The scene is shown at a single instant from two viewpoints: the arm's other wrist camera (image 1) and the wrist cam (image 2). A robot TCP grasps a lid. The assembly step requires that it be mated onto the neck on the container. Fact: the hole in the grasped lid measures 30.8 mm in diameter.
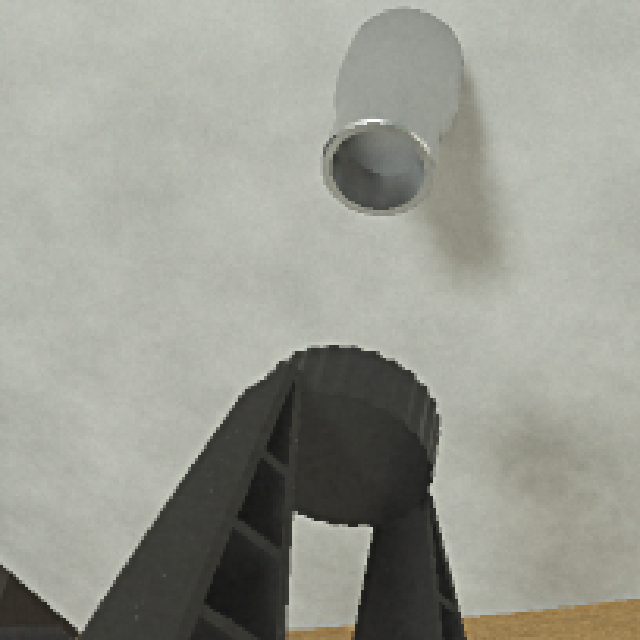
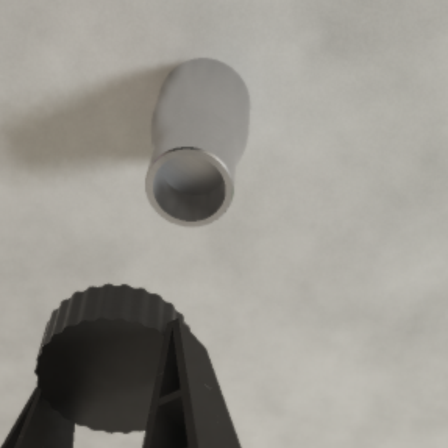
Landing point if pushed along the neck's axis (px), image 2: [157, 195]
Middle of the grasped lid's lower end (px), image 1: [349, 417]
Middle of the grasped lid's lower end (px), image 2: [119, 344]
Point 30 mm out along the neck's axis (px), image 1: [360, 241]
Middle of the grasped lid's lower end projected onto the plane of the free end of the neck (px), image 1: [390, 205]
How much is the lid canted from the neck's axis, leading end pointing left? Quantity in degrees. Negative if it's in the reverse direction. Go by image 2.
4
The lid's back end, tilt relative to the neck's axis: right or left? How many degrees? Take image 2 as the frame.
Right, 4 degrees
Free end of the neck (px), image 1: [377, 171]
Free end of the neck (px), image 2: [189, 189]
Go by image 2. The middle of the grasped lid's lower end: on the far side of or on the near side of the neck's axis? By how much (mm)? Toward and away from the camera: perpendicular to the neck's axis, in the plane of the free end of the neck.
Far side, 4.9 mm
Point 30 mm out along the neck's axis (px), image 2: [179, 241]
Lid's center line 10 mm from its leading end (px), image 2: [115, 372]
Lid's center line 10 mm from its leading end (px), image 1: [338, 454]
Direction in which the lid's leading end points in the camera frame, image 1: [0.09, -0.68, 0.72]
